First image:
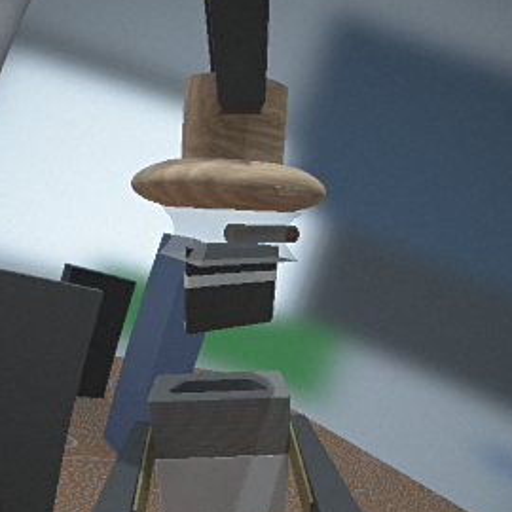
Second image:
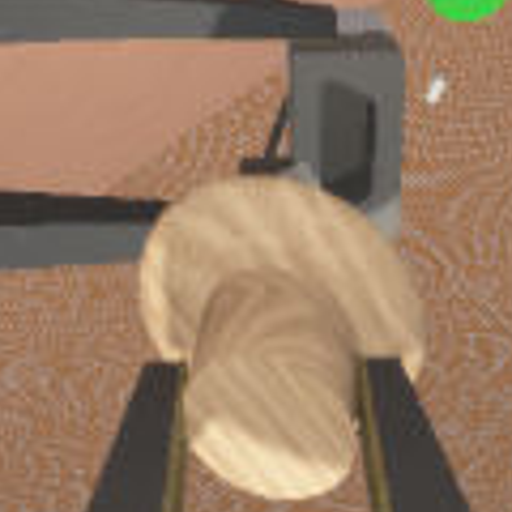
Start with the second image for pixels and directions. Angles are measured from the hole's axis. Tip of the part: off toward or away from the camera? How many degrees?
Toward, 3°

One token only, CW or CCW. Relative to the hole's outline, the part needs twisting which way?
CW

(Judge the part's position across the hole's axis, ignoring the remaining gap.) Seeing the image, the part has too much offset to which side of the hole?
The left

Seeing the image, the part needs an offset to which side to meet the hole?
The right

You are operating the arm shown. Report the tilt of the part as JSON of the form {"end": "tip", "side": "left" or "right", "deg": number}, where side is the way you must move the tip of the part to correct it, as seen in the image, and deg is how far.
{"end": "tip", "side": "left", "deg": 6}

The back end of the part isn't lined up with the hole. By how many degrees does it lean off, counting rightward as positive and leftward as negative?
-6°

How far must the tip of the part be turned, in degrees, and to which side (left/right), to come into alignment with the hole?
6 degrees, left
